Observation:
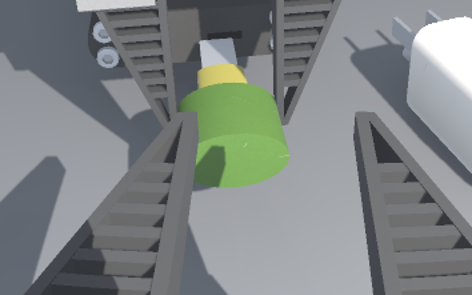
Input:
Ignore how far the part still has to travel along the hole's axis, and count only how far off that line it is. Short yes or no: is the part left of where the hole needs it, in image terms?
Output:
Yes

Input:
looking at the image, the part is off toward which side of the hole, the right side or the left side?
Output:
the left side

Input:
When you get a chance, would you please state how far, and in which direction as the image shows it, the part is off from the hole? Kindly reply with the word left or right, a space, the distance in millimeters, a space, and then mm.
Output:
left 2.9 mm
